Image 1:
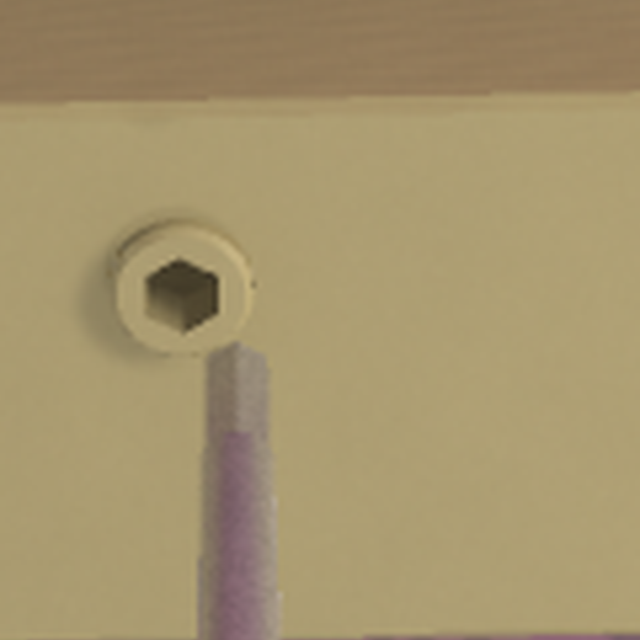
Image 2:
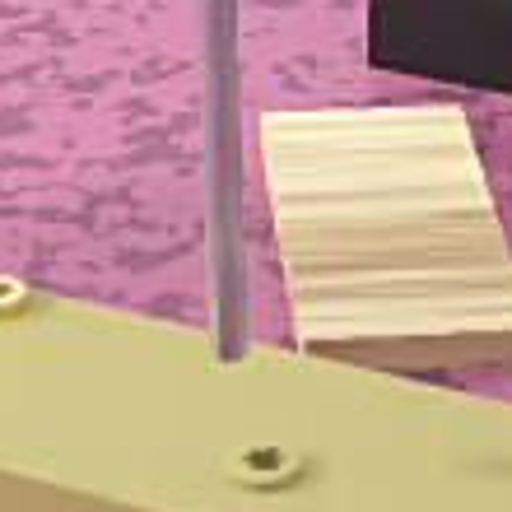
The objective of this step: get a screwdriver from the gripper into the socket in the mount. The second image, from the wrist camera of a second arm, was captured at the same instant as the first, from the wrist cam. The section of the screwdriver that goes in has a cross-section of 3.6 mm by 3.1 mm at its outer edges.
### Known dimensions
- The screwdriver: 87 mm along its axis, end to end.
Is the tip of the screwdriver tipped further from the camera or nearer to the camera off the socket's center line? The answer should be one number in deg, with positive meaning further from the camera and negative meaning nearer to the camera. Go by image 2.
1
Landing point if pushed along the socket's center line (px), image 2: (230, 459)
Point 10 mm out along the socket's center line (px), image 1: (177, 384)
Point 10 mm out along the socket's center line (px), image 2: (265, 369)
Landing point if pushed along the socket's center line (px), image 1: (237, 268)
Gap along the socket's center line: 11.7 mm
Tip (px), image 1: (236, 371)
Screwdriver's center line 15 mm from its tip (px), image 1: (237, 514)
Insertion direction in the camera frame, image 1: [0.01, -0.52, 0.85]
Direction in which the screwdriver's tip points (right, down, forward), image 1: [0.00, -0.50, 0.87]

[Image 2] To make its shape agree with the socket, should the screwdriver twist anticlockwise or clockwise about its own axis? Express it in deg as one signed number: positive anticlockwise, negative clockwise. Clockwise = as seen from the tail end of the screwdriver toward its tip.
1
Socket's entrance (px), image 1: (181, 296)
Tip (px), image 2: (229, 355)

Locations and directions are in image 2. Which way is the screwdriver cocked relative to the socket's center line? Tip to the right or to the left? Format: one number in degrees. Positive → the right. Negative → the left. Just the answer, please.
1
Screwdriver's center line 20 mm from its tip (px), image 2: (222, 166)

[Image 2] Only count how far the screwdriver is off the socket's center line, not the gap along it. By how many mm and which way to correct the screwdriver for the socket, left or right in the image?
3.4 mm right
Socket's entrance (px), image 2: (265, 458)
